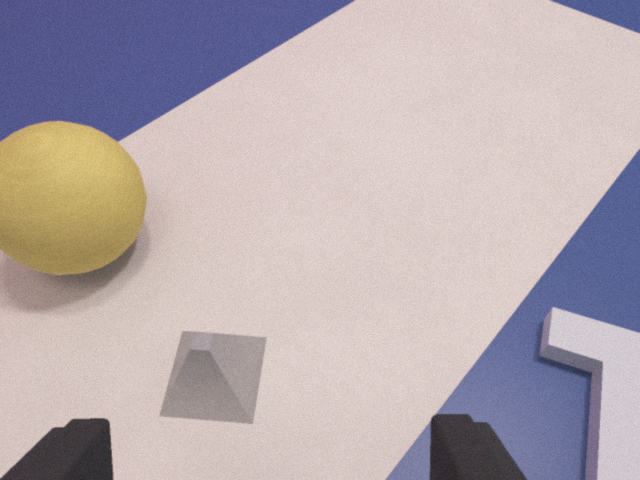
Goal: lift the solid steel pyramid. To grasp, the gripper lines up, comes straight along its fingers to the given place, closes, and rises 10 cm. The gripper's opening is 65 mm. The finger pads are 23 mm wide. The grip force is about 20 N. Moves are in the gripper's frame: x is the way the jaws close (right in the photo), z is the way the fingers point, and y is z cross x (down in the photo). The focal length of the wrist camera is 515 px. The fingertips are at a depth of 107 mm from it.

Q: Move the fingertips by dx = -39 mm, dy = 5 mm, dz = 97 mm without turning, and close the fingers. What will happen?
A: It slips out as the fingers close.

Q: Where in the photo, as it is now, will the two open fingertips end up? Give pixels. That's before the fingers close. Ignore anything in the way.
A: (112, 344) and (276, 342)

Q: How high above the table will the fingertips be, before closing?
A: 32 mm

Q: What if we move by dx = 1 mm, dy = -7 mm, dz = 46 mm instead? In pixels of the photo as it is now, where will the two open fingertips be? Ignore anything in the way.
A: (179, 363) and (400, 361)

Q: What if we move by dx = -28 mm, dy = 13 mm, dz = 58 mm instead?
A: (101, 409) and (304, 406)
